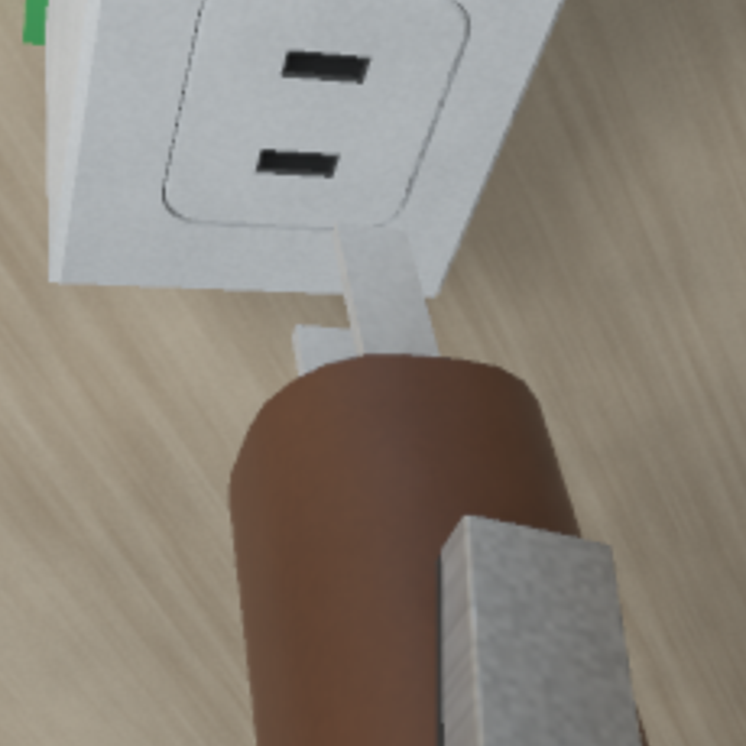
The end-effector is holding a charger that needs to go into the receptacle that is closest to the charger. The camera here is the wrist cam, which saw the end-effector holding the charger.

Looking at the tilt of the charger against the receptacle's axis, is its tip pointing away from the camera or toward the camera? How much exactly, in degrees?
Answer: away, 3 degrees

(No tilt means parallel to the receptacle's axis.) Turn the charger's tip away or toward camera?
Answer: toward

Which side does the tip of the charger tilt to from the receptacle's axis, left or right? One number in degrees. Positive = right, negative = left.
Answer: -1

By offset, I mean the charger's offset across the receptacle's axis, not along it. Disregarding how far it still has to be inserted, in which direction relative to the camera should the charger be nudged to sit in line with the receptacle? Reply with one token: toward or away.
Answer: toward

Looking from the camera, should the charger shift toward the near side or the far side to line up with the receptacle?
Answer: Near side

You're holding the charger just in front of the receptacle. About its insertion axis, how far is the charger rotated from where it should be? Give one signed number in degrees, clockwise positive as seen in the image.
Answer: +4°
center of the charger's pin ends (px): (346, 281)
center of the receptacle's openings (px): (311, 116)
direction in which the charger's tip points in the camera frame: [-0.17, -0.69, 0.70]
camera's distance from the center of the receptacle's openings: 13.7 cm
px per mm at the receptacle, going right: 10.3
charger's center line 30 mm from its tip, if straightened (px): (408, 587)
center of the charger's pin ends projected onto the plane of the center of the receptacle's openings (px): (315, 123)
